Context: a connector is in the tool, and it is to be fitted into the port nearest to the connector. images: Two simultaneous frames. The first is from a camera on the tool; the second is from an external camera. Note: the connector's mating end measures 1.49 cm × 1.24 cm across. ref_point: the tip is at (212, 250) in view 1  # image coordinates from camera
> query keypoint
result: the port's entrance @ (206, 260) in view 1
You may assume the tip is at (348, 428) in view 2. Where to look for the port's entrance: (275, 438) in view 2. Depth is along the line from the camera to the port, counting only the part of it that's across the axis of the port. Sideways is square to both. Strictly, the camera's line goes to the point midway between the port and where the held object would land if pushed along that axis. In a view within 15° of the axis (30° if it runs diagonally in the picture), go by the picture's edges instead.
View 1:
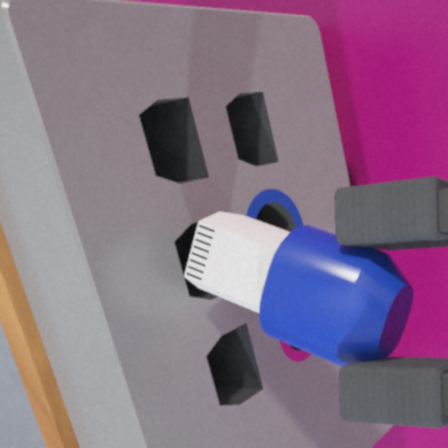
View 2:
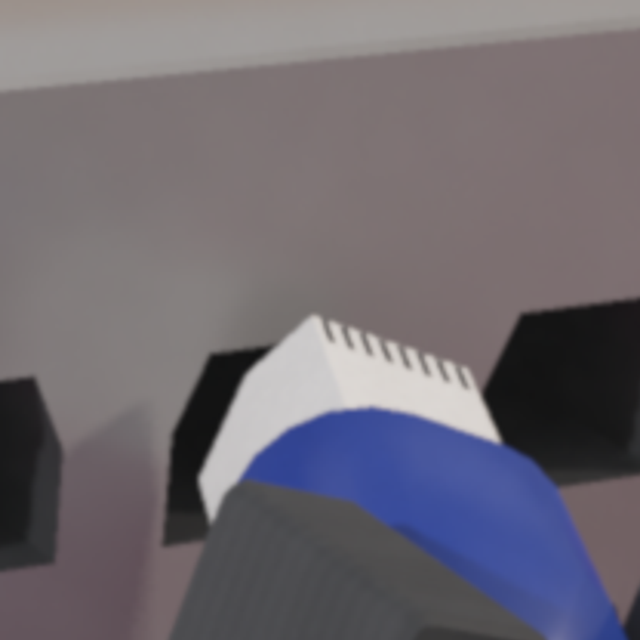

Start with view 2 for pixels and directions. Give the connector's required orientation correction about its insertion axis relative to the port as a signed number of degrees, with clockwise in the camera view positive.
-18°

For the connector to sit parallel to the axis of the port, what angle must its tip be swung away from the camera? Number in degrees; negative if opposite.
-18

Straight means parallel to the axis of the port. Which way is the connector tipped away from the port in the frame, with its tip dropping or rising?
rising

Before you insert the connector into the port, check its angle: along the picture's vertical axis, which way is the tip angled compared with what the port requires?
Up

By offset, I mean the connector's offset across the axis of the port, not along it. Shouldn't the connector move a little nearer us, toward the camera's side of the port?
Yes

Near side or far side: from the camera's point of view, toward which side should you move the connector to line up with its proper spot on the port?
Near side

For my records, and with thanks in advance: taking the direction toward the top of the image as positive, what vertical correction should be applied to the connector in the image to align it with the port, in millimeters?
-3.1 mm

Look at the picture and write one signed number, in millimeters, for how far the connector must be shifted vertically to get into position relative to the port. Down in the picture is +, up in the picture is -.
+3.1 mm
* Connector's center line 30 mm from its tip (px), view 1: (349, 303)
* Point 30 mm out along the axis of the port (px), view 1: (332, 251)
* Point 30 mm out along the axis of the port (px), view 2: (544, 626)
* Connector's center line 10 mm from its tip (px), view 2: (372, 495)
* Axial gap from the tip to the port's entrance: 4.5 mm
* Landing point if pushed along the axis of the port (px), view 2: (310, 403)
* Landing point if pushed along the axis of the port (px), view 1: (195, 251)

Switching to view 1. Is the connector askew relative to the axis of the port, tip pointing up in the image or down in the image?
Up

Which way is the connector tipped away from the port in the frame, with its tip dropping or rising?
rising

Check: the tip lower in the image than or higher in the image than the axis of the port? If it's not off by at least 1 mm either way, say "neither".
Higher

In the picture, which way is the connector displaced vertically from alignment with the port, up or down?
Up
